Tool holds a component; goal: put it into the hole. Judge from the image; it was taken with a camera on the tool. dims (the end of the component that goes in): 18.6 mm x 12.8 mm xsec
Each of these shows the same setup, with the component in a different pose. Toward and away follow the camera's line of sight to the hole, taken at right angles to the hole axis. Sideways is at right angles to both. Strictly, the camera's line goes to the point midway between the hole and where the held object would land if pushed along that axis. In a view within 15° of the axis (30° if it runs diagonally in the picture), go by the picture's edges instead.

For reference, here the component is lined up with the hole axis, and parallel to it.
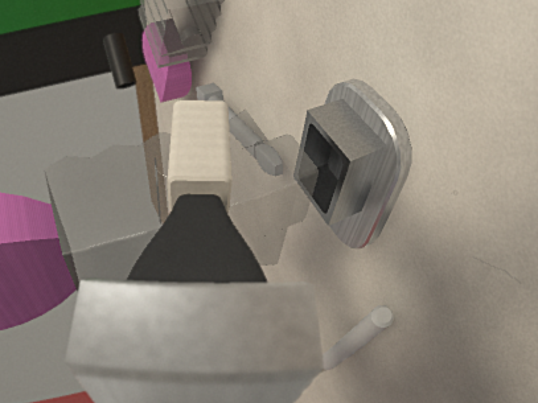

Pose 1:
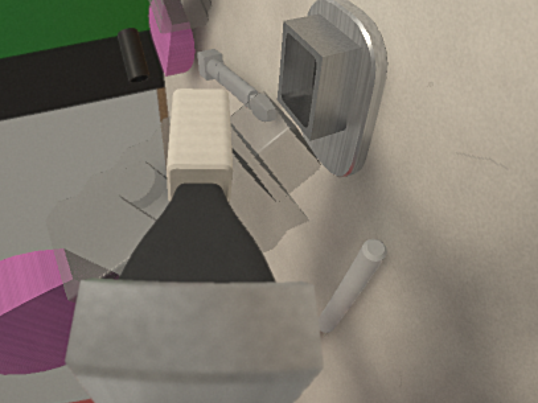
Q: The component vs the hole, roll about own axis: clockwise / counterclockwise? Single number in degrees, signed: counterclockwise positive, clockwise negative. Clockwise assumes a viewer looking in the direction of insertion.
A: -4
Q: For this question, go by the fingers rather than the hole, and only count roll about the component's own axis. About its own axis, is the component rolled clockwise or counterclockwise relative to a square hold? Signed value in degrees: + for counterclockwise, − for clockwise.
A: 2

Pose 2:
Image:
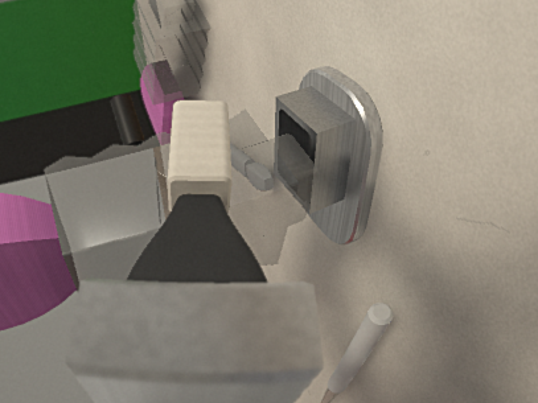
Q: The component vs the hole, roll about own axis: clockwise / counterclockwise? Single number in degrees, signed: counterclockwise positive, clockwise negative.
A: -11
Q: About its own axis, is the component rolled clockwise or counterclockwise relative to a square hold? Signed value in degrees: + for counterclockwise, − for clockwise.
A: 0

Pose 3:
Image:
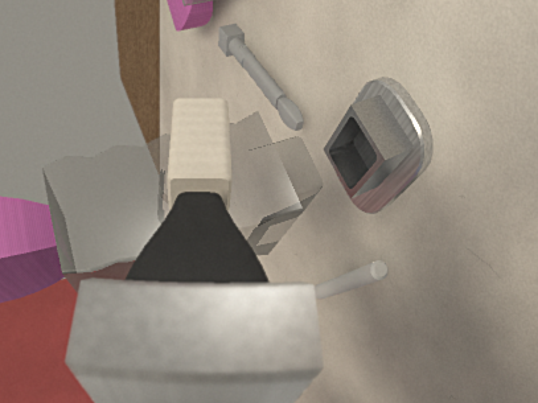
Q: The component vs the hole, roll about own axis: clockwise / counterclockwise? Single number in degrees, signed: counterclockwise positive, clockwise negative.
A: -1
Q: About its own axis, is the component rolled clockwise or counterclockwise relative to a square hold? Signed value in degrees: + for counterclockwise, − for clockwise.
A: -16

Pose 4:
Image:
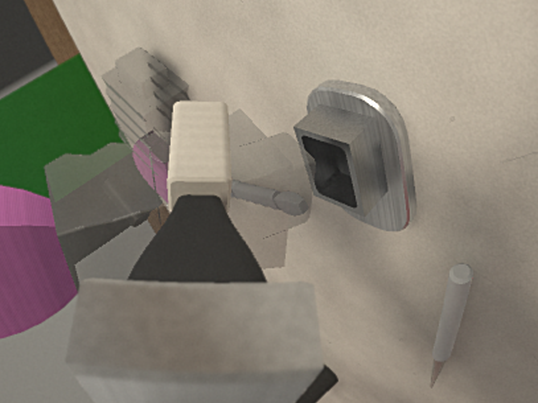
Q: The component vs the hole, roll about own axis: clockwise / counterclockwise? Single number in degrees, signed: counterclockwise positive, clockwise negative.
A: -11
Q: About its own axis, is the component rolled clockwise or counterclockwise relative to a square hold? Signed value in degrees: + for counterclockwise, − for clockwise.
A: 11

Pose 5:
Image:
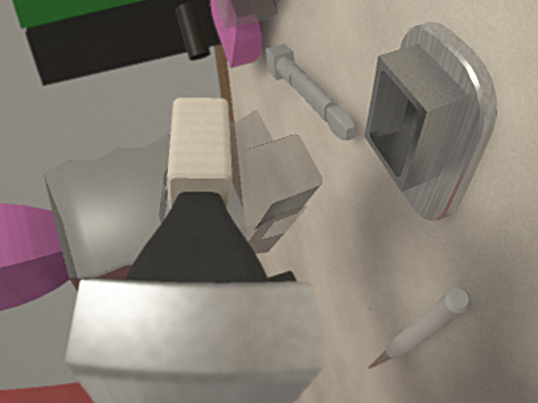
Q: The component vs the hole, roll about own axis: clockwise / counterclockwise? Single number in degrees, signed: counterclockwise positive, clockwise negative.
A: -16
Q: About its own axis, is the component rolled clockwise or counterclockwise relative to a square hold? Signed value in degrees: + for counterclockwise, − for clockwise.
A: -16

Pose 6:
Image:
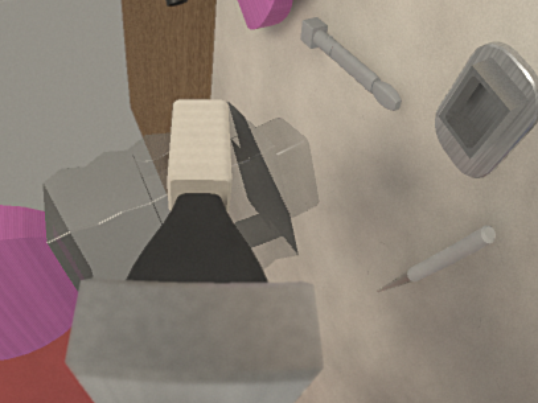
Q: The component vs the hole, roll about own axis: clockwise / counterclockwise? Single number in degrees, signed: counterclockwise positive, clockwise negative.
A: 29
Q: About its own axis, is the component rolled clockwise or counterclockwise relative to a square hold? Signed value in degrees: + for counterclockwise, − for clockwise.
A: 17

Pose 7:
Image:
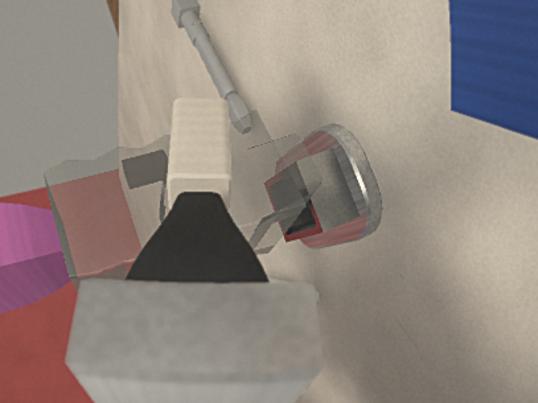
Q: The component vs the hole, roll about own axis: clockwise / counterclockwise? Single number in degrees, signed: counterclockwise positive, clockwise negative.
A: 14
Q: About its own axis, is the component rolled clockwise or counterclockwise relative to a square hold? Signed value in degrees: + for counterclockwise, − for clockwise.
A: -15
